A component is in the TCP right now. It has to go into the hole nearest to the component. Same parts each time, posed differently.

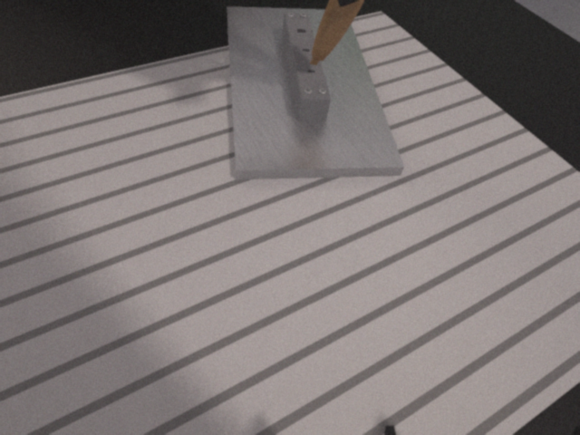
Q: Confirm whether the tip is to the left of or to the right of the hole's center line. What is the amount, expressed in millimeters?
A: 0.7 mm right
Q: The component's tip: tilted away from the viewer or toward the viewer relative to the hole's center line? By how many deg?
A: 7.9° away
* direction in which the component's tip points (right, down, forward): [-0.33, 0.42, 0.84]

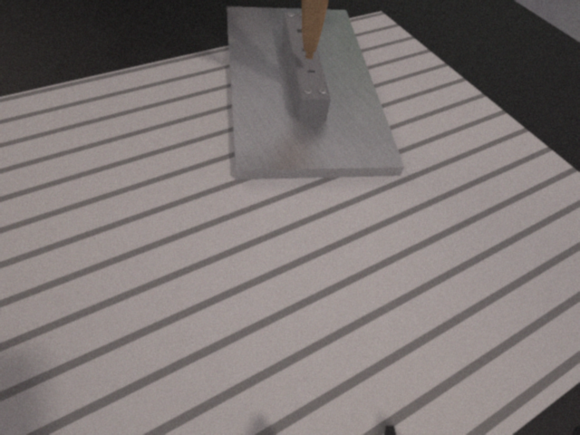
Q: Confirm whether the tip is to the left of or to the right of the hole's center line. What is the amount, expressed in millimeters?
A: 2.5 mm left
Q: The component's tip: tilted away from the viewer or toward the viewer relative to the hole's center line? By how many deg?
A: 0.3° toward
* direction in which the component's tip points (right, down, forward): [-0.05, 0.60, 0.80]

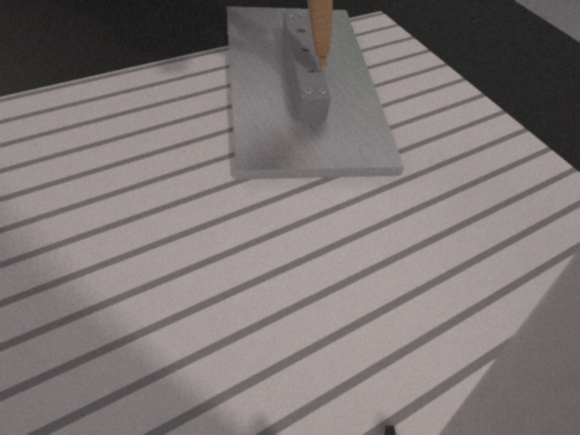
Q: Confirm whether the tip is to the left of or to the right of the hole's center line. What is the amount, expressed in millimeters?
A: 7.1 mm right
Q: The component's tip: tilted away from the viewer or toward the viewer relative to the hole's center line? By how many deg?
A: 26.7° toward
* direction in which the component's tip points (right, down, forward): [0.09, 0.90, 0.43]

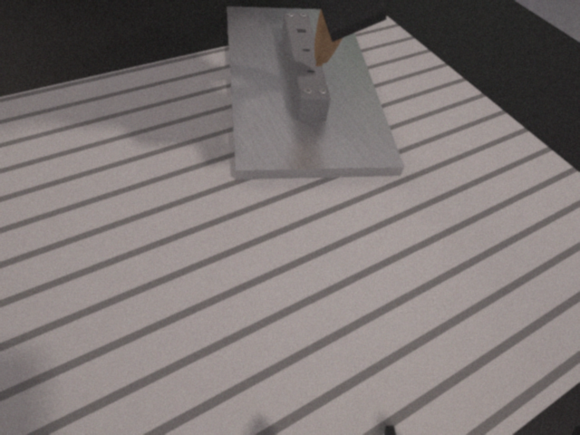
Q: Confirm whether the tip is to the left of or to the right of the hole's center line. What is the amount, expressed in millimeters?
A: 4.3 mm right
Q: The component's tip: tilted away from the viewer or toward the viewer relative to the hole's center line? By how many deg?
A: 19.6° away
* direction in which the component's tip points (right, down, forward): [-0.13, 0.28, 0.95]

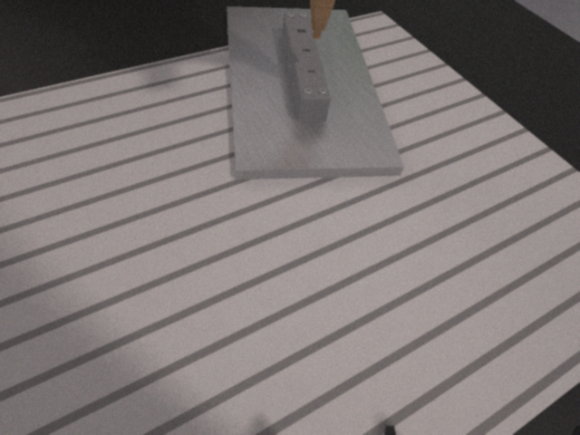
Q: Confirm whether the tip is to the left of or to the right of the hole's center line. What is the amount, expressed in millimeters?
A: 0.0 mm
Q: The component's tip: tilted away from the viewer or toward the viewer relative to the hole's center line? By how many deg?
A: 0.0°
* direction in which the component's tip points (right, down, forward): [-0.09, 0.60, 0.80]
